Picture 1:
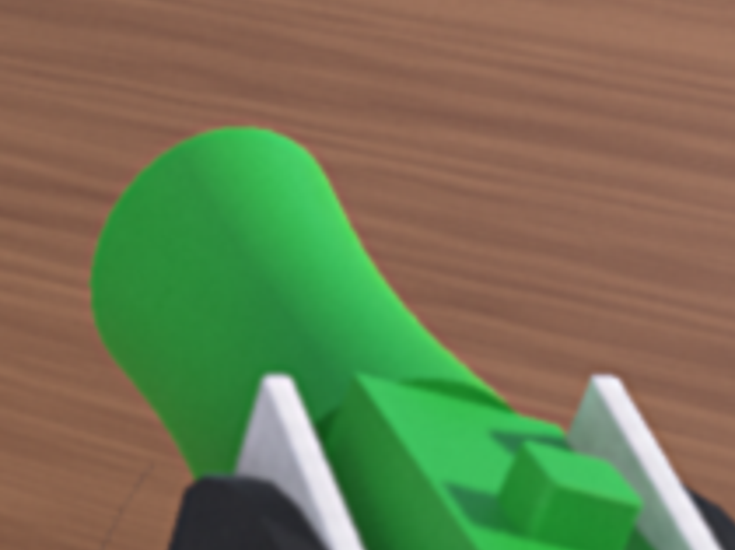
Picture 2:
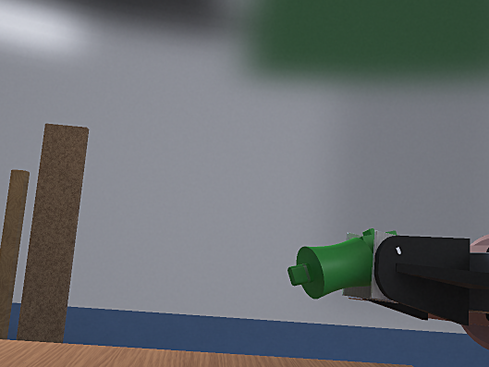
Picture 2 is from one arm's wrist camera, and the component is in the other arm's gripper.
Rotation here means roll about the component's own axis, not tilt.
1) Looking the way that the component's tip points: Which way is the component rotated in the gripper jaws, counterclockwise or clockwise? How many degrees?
clockwise, 16°

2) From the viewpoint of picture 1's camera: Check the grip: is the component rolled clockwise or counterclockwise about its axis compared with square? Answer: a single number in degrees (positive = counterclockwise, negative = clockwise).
-16

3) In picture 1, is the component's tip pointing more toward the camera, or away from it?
away

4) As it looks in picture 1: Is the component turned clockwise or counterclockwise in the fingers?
clockwise
